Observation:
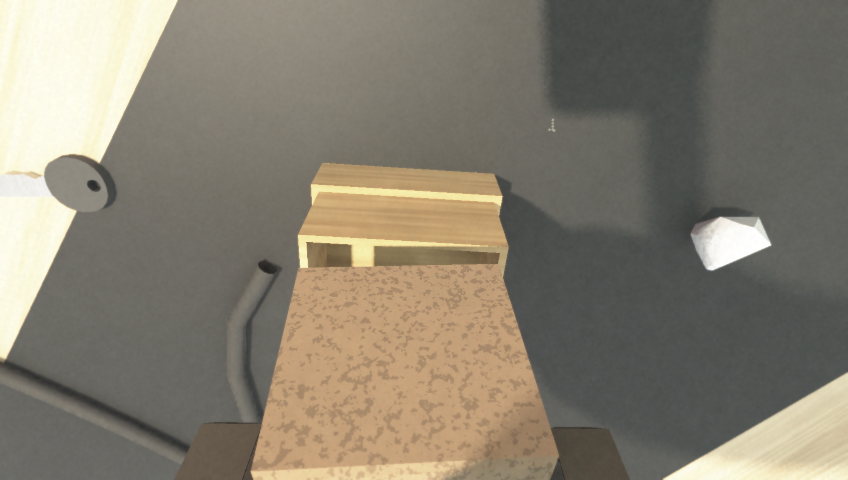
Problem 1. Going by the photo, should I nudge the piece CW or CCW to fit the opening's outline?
Nudge it 2° CW.

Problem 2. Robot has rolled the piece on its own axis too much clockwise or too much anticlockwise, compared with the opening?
anticlockwise

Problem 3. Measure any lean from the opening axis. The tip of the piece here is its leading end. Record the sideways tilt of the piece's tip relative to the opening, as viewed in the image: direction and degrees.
Left, 4°

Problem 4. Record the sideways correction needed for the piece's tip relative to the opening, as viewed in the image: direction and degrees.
Right, 4°

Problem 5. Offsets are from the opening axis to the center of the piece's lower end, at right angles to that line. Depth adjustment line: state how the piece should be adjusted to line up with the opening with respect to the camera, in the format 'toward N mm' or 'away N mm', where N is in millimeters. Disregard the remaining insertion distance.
away 4.8 mm

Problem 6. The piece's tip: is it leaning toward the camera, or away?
toward

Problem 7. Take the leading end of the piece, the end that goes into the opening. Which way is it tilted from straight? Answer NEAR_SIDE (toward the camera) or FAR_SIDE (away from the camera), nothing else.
NEAR_SIDE

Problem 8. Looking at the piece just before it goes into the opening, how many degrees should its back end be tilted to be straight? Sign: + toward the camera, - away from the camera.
+6°
